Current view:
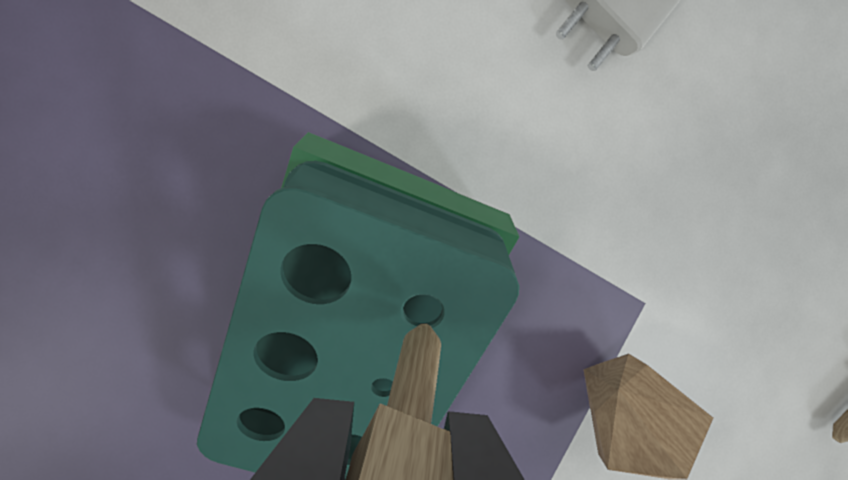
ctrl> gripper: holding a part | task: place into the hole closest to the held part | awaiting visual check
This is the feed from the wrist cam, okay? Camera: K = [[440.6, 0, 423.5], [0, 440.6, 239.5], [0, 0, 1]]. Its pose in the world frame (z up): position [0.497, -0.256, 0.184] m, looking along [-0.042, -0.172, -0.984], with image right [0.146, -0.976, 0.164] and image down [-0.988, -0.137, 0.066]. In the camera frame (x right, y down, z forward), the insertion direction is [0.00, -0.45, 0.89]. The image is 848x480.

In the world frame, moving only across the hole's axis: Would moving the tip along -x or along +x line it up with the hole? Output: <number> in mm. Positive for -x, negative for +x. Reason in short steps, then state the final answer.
Move right ≈ -0.6 mm, along [0.14, -0.98, 0.16]
Move farther from the camera ≈ 0.4 mm, along [-0.90, -0.20, -0.39]
x: -0.6 × 0.14 + 0.4 × -0.9 = -0.4 mm
So: 0.4
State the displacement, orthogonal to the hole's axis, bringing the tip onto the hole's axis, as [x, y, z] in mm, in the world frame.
[-0.5, 0.5, -0.3]
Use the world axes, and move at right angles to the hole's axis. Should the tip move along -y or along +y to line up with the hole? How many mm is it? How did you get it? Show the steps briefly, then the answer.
Move right ≈ -0.6 mm, along [0.14, -0.98, 0.16]
Move farther from the camera ≈ 0.4 mm, along [-0.90, -0.20, -0.39]
y: -0.6 × -0.98 + 0.4 × -0.2 = 0.5 mm
So: 0.5 mm +y
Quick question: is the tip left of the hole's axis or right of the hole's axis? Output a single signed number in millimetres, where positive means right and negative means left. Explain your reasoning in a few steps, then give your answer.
Tip at x=424, y=330, hole at x=422, y=312
Gap along the axis ≈ 8.6 mm
Pushed straight in, it lands at x=424, y=311
Its miss has a component of 2.1 px right
Scale that way ≈ 3.47 px/mm
Offset = 2.1 / 3.47 = 0.6 mm
So: 0.6
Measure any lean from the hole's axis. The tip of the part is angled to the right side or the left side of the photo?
It is angled to the right side.
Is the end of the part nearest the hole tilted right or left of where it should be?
right
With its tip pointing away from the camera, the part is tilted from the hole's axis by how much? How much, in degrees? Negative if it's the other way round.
1
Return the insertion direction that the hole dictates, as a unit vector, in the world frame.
[0.41, -0.09, -0.91]
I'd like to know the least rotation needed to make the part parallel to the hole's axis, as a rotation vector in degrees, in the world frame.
[6, 0, 3]
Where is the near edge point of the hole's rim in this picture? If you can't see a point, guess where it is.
x=422, y=295
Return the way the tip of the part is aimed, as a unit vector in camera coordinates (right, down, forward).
[0.12, -0.43, 0.90]
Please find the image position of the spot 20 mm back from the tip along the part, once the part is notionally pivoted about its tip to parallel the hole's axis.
x=424, y=385
